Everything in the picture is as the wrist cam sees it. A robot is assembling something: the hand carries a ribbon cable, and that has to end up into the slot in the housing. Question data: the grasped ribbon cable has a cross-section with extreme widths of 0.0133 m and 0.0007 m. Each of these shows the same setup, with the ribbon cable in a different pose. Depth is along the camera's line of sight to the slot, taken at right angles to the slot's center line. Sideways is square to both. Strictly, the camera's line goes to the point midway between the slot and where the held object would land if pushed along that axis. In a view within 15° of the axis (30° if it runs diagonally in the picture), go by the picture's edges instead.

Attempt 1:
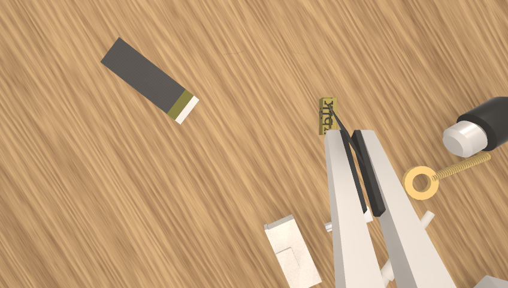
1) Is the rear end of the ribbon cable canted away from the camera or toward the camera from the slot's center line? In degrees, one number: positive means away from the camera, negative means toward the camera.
-12
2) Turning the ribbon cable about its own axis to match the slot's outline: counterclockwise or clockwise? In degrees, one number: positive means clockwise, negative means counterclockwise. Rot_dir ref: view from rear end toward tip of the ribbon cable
29
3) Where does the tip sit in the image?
[337, 120]
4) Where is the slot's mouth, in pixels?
[330, 116]

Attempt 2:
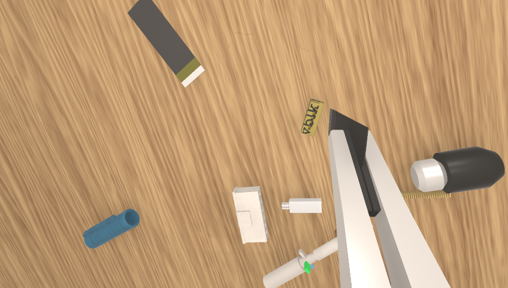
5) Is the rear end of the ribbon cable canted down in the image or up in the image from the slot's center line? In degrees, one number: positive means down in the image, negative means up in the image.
0
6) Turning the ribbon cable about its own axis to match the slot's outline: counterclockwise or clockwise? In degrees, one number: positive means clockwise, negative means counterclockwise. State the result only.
14
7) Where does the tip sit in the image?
[329, 122]
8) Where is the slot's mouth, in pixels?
[312, 118]

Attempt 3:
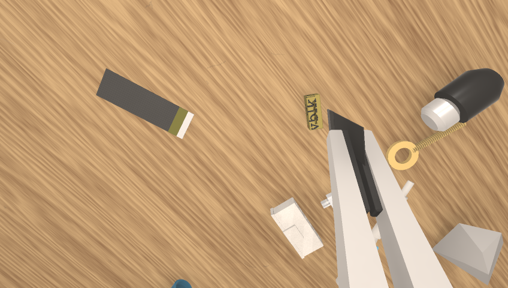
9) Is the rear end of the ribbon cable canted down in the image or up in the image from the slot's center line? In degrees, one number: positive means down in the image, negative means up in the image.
0
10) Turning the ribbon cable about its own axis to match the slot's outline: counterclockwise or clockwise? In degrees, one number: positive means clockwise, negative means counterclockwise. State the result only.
0
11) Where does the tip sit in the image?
[329, 122]
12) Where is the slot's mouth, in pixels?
[315, 112]

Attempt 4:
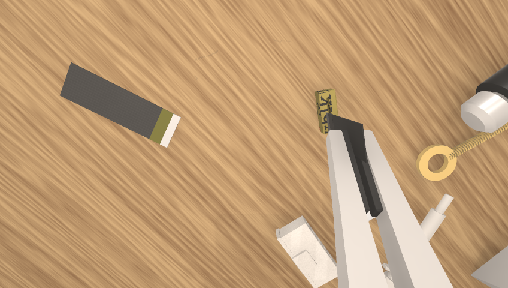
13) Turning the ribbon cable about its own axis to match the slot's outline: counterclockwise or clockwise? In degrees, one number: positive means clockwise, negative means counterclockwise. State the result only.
1
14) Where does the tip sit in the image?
[328, 125]
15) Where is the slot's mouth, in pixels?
[329, 112]

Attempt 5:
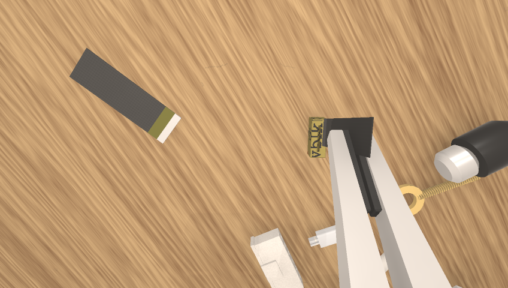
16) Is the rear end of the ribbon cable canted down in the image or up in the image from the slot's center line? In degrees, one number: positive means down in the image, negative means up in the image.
-9
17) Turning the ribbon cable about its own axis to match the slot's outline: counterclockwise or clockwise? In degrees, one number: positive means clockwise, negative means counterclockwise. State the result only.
-4
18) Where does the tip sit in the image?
[323, 132]
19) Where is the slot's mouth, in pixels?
[319, 139]

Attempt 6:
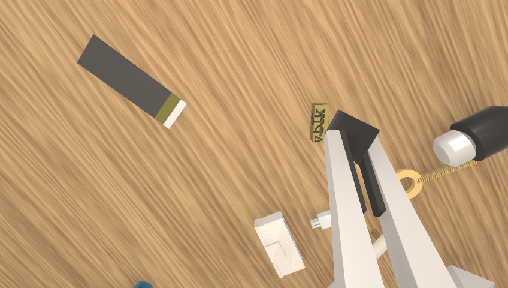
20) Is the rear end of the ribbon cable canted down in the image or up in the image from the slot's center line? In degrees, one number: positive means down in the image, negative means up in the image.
0
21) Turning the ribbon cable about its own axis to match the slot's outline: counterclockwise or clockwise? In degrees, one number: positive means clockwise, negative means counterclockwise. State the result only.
-26
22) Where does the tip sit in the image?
[331, 121]
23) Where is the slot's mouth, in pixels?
[321, 124]

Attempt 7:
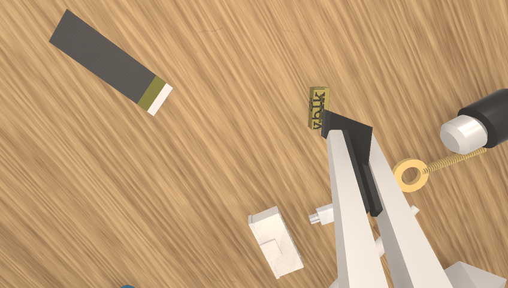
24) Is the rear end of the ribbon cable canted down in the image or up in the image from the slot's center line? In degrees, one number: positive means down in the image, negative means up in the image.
0
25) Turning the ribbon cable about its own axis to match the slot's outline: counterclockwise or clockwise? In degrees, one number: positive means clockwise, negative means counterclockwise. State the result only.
0
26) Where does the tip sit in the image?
[322, 122]
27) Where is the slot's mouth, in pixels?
[321, 109]

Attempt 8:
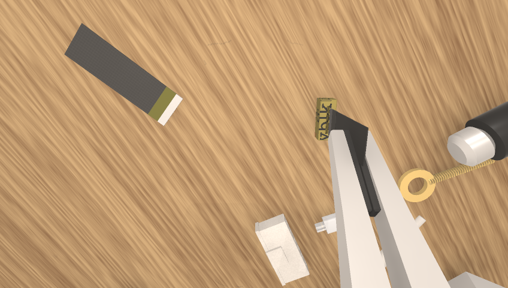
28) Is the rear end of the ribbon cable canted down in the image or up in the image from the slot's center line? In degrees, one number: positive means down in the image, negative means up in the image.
0
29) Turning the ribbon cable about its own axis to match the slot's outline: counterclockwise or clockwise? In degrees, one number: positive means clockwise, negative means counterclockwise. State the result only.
0
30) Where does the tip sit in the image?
[329, 122]
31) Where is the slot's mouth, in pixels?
[327, 120]
